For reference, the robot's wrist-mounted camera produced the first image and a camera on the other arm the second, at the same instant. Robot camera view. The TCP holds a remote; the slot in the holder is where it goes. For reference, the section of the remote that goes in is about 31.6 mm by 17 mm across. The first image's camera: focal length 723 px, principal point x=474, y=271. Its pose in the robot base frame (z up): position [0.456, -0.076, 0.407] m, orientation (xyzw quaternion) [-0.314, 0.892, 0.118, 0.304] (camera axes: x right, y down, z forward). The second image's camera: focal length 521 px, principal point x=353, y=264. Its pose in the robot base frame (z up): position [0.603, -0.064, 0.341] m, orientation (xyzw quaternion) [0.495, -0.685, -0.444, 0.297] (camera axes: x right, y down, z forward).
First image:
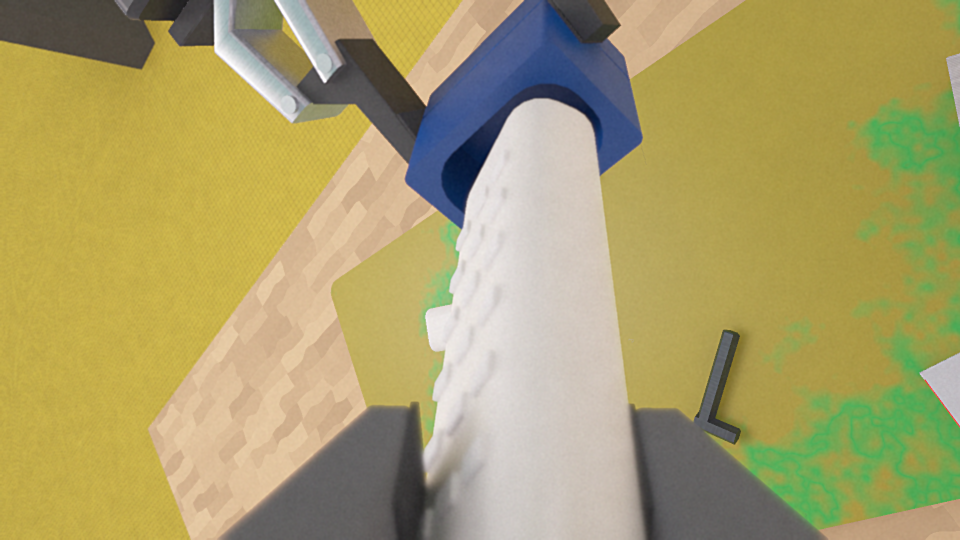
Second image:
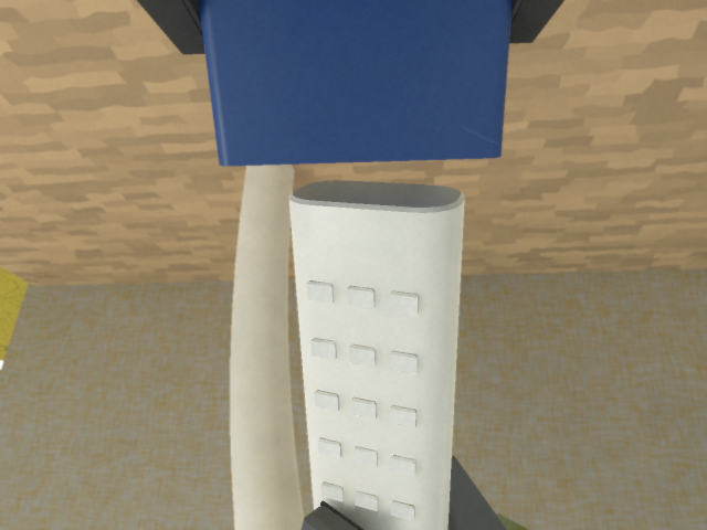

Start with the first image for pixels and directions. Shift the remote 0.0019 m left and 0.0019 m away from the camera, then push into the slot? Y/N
No. Roll the remote 20 degrees clockwise, as seen from its back end. Then make that move, and push it straight in.
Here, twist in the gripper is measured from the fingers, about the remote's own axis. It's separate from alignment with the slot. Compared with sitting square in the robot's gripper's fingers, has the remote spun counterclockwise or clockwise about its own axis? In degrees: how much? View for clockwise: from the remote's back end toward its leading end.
26 degrees clockwise
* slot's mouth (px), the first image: x=519, y=159
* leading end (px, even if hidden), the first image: x=528, y=171
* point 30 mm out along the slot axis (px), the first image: x=514, y=244
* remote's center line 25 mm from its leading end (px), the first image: x=526, y=247
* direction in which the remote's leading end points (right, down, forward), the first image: [0.07, -0.62, 0.79]
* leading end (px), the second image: x=375, y=192
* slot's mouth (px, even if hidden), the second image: x=359, y=147
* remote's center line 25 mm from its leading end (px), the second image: x=377, y=315
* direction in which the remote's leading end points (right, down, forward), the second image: [-0.03, -0.93, -0.38]
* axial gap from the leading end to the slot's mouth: 0.0081 m
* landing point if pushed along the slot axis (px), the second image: x=374, y=146
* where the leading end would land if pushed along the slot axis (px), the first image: x=529, y=152
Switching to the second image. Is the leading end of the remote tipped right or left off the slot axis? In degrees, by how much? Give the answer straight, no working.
0 degrees
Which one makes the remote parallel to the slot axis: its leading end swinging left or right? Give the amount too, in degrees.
0 degrees
